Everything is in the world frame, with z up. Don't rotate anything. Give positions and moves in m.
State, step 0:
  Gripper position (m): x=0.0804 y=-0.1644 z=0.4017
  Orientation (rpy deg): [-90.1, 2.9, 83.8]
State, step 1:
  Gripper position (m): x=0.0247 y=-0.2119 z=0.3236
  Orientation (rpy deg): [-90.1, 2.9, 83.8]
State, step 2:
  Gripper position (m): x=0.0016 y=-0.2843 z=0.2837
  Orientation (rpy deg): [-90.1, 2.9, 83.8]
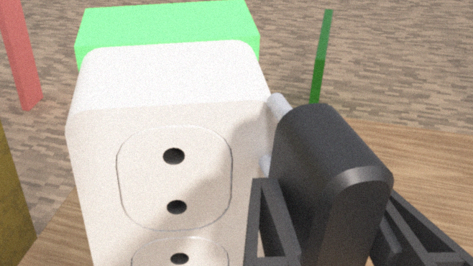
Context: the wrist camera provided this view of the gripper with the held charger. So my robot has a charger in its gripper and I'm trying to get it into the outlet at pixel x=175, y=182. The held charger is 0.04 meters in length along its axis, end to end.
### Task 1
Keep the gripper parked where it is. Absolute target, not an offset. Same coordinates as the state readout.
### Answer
x=0.0016 y=-0.2843 z=0.2837

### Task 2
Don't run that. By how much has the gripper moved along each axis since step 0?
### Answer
x=-0.0788 y=-0.1199 z=-0.1180

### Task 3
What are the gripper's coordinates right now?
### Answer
x=0.0016 y=-0.2843 z=0.2837
